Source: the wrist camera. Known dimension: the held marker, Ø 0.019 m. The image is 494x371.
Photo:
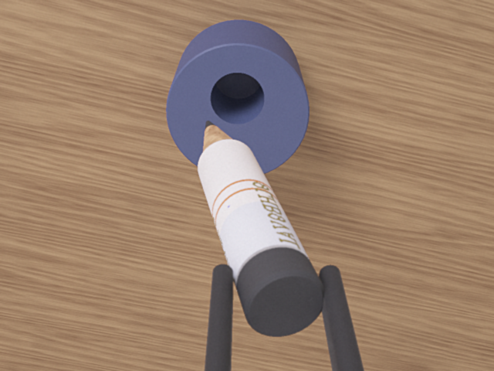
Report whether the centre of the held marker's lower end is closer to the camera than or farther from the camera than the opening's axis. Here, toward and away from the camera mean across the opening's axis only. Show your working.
Leading end at (208, 122), opening at (237, 98)
Gap along the axis ≈ 26.1 mm
Pushed straight in, it lands at (211, 99)
Its miss has a component of 3.6 px farther from the camera
Scale that way ≈ 2.27 px/mm
Offset = 3.6 / 2.27 = 1.6 mm
So: farther
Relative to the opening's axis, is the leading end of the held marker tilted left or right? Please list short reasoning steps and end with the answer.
Leading end at (208, 122)
50 mm back along its center line: (234, 183)
If it were straight, that would be at (199, 183)
The difference has a component of 34.8 px right
At about 3.25 px/mm, that's 34.8 / 3.25 = 10.7 mm
Its back end leans asin(10.7 / 50) = 12° that way, so its leading end points left
So: left
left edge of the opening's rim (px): (210, 96)
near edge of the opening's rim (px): (240, 72)
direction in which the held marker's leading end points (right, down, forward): [-0.22, -0.47, 0.86]
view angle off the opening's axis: 19°
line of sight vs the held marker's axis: 24°
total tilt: 12°
